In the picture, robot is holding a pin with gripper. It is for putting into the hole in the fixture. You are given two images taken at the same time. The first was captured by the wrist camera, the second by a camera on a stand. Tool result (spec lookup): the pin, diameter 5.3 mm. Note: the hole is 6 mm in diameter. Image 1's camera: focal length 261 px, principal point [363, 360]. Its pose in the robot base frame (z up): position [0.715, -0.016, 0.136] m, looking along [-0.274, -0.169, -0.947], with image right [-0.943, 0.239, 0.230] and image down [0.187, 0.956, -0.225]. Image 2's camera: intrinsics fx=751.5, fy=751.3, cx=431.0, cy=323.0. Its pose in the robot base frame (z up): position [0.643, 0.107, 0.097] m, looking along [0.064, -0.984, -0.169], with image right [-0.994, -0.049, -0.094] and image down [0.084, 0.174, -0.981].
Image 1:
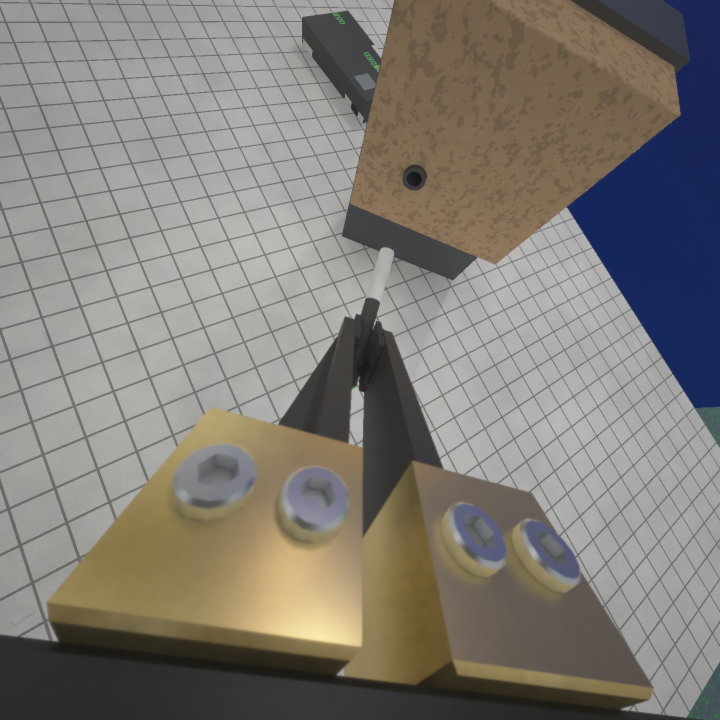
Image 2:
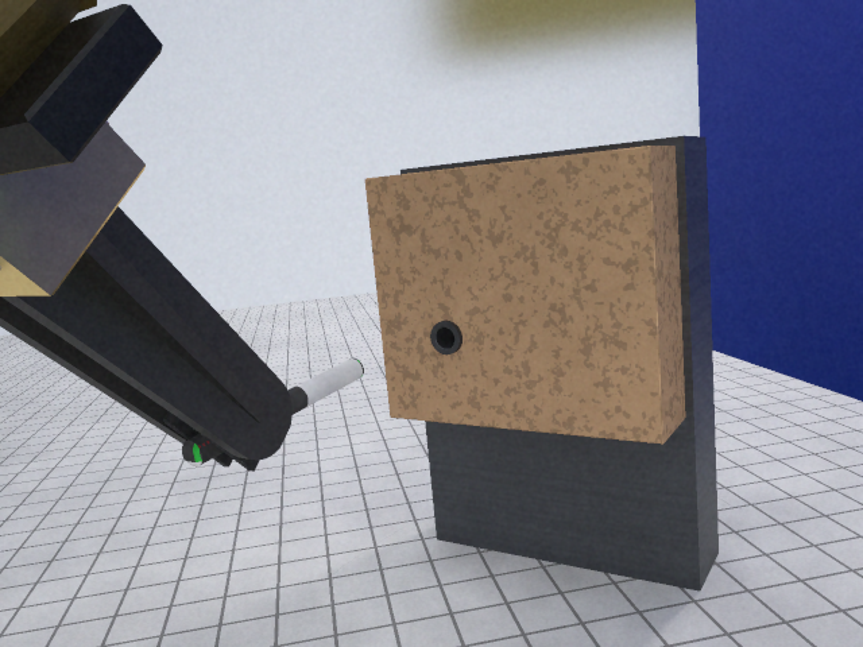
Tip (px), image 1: [388, 249]
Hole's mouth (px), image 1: [414, 179]
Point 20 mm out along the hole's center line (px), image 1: [403, 217]
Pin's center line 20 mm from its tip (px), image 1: [373, 298]
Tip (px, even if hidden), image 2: [357, 367]
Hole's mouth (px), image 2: [444, 338]
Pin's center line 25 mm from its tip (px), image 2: [286, 404]
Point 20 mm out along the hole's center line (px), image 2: [404, 354]
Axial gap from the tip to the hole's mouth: 37 mm
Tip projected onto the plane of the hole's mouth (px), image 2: [436, 336]
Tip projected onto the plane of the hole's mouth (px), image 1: [408, 175]
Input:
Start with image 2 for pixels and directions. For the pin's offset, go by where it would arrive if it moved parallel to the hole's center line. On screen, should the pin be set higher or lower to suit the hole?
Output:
lower
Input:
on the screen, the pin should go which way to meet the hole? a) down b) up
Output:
a
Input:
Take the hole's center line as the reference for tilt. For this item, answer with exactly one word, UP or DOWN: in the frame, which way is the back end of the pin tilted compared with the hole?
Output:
DOWN
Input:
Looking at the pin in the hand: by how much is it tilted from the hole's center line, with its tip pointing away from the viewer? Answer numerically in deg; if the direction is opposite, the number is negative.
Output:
-1.5
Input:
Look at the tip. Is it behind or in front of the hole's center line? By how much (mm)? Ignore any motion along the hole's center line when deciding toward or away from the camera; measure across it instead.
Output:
2 mm behind
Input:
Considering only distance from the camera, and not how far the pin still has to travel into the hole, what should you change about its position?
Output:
Move it closer to the camera
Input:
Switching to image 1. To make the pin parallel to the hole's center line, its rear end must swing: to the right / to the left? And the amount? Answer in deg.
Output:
0.7° right
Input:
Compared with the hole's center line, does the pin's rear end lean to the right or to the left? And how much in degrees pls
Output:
0.7° left
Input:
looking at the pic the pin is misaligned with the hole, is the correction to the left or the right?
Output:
to the right
